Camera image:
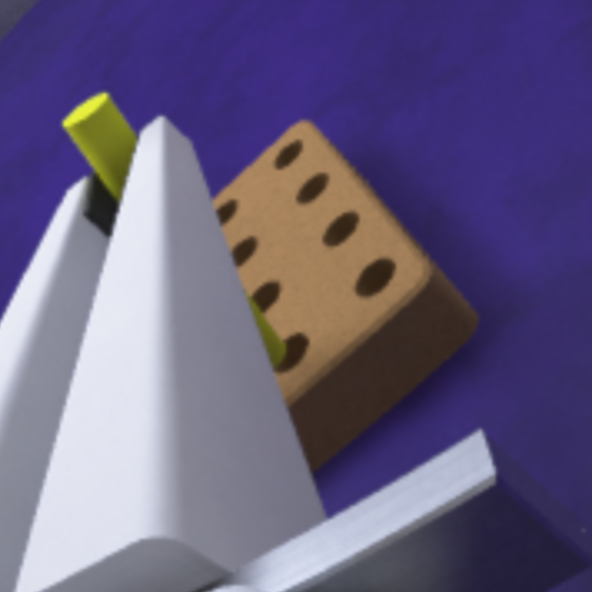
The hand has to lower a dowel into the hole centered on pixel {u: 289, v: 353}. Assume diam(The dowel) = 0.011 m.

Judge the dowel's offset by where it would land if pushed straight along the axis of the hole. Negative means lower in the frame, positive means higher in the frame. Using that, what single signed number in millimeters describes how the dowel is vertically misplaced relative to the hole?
-4.6 mm
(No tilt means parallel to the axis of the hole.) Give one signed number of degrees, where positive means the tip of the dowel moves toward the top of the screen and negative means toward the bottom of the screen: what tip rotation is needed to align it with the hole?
11
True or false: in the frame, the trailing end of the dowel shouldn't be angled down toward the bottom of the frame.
False
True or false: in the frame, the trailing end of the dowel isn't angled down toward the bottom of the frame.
True
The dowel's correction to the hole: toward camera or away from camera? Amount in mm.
Away from camera, 9.7 mm.
